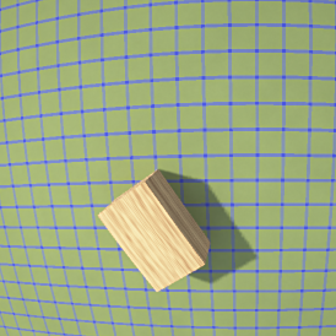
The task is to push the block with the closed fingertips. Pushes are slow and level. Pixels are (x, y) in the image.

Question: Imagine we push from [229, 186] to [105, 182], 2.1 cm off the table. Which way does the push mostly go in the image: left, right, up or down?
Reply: left

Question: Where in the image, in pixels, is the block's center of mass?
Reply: [156, 229]

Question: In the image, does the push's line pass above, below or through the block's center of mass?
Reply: Above it

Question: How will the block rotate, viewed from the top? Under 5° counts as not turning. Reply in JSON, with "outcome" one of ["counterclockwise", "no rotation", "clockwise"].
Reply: {"outcome": "counterclockwise"}
